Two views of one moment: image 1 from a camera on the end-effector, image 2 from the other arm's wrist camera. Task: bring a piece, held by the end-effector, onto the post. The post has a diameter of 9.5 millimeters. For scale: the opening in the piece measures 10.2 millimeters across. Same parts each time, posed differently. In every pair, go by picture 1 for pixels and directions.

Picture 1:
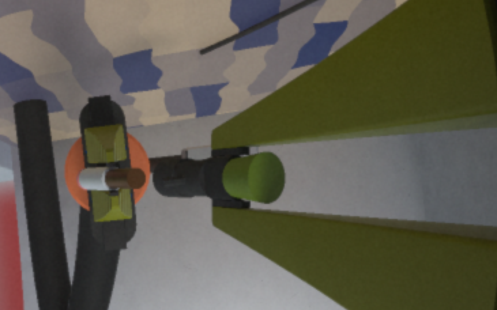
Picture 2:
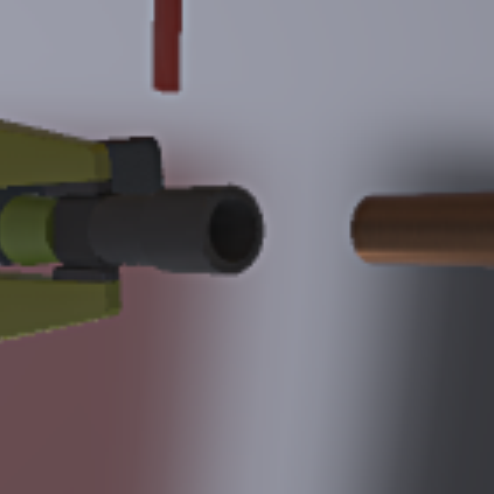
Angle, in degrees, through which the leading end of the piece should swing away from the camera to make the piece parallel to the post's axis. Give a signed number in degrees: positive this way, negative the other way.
0
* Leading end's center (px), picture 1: (167, 178)
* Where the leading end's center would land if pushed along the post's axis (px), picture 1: (136, 178)

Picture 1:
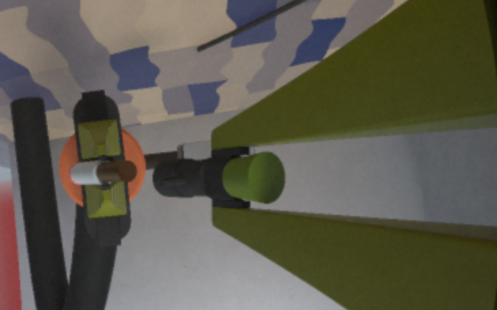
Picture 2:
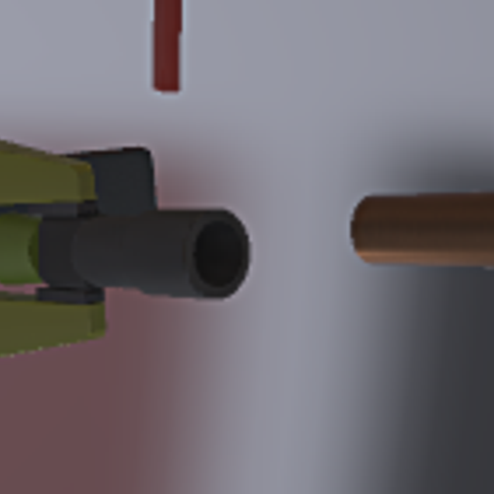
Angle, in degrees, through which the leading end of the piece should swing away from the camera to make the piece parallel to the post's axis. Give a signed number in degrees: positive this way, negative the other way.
0
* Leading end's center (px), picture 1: (167, 178)
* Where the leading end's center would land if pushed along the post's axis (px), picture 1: (138, 178)

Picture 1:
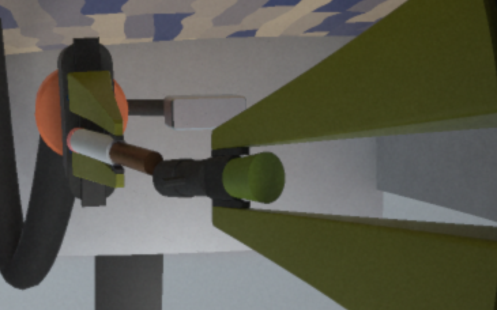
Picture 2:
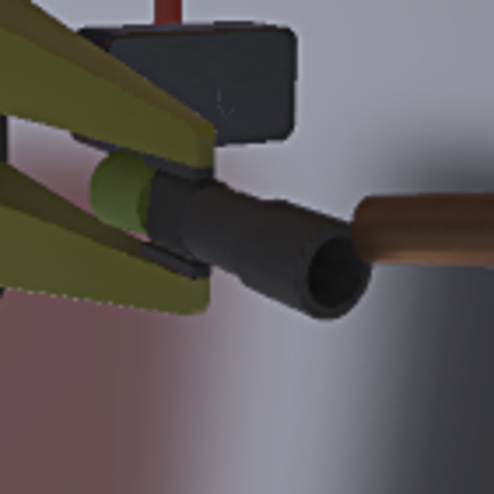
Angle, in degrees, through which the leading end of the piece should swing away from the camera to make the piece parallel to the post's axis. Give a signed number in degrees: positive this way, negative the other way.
-11
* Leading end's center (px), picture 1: (167, 178)
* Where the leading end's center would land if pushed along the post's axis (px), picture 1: (164, 176)
